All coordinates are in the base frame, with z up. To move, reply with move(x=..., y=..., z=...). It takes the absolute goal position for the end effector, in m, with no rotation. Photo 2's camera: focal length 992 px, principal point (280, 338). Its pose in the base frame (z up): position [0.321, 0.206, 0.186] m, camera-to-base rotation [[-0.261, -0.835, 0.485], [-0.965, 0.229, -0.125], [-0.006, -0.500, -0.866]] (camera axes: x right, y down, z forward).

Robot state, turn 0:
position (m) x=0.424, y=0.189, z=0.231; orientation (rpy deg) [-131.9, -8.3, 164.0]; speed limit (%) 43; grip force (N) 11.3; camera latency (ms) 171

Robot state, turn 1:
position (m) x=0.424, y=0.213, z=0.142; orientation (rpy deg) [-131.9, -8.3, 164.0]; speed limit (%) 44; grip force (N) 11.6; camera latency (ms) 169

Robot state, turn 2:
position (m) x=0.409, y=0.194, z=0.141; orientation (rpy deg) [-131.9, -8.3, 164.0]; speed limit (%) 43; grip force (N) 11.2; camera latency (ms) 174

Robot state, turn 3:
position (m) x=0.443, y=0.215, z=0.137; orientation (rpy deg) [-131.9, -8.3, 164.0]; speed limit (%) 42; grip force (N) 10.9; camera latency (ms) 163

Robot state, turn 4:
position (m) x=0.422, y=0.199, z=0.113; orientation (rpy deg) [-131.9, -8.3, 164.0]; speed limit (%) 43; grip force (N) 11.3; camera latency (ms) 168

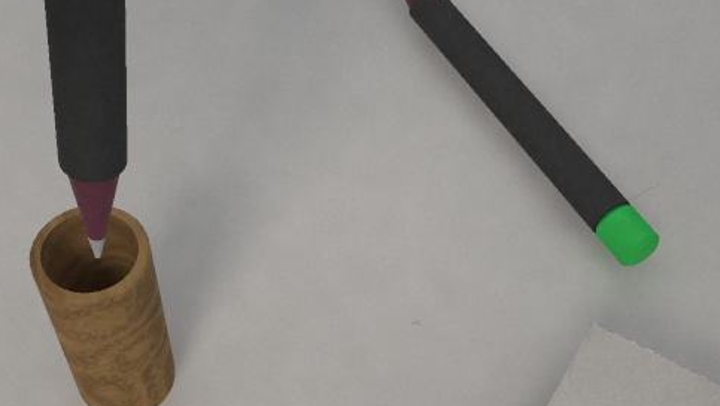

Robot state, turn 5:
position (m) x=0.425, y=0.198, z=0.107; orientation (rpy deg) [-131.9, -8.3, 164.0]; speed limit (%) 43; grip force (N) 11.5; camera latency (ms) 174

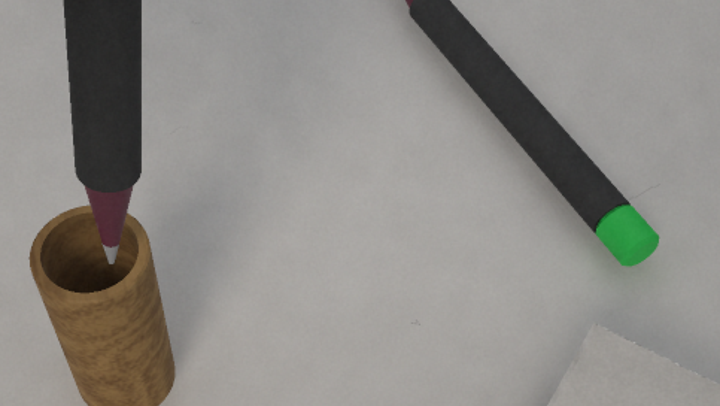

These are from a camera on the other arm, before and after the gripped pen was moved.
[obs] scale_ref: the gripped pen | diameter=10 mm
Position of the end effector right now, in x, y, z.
x=0.425, y=0.198, z=0.107
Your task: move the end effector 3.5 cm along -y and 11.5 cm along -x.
move(x=0.310, y=0.163, z=0.107)
